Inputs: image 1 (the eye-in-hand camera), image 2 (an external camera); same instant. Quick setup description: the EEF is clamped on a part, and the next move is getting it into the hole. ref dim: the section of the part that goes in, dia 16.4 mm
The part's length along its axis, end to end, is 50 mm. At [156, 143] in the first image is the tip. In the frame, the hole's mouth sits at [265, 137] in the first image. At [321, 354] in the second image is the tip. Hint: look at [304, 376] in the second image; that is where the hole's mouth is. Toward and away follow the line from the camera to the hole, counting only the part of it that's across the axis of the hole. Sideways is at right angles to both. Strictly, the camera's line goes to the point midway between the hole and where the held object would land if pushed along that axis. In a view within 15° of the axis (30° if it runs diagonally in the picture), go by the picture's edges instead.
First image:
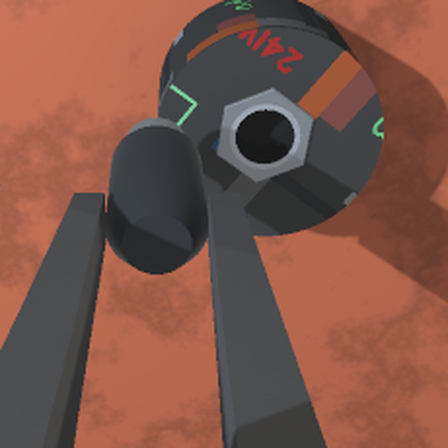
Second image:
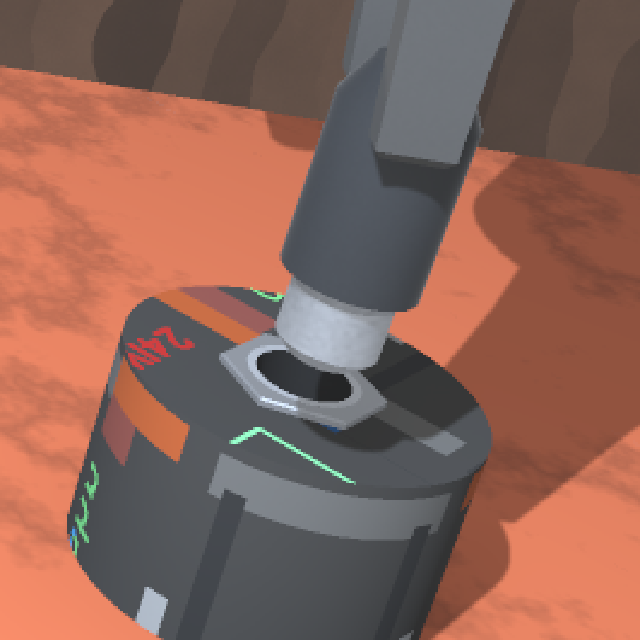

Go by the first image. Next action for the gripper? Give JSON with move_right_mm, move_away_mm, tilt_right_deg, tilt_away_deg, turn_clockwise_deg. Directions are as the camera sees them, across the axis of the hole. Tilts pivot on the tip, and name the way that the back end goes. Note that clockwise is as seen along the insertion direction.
{"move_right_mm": 29.5, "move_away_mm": 10.2, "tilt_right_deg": -1, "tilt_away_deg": -1, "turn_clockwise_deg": 0}
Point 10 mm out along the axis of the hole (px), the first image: [268, 151]
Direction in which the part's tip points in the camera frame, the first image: [-0.03, -0.41, 0.91]
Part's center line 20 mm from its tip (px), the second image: [361, 242]
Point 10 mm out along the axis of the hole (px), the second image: [320, 326]
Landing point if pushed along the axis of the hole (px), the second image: [286, 459]
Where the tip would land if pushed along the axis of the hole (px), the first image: [157, 115]
